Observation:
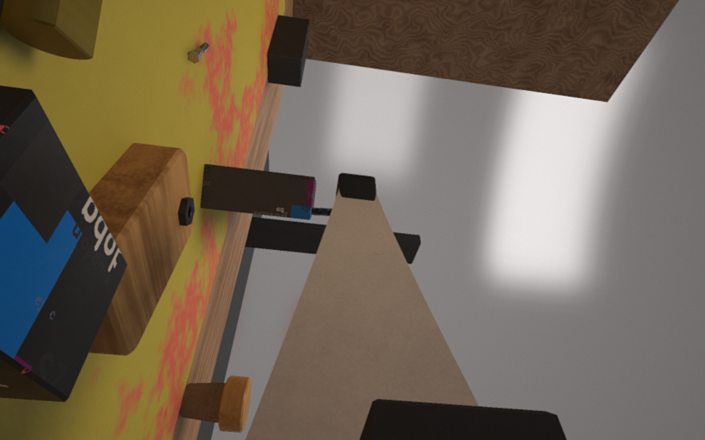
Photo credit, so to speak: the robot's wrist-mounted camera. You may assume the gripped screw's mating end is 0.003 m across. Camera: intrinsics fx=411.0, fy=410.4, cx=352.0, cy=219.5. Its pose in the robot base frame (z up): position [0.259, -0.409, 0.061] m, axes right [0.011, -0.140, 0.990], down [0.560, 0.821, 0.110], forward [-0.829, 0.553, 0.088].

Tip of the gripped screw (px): x=311, y=211
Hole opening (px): x=190, y=211
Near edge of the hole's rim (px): x=188, y=211
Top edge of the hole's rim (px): x=190, y=206
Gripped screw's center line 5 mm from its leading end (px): x=325, y=211
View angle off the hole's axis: 73°
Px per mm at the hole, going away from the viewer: 0.9
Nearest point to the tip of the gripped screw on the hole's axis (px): x=309, y=224
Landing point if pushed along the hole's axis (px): x=190, y=197
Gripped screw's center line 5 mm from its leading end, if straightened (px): x=325, y=212

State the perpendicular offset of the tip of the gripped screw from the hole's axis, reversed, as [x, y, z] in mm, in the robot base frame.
[2.0, 4.5, 0.0]

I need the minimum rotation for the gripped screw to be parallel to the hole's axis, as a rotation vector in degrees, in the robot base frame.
[-8, -7, 0]

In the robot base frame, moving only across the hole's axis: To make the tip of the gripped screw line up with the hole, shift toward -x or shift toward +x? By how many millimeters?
+x, 2.0 mm

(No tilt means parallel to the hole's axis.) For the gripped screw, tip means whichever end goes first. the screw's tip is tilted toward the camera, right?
no

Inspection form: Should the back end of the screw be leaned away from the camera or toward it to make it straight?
The back end should be leaned 10° away from the camera.

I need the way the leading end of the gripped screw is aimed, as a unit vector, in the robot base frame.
[-0.12, 0.14, -0.98]
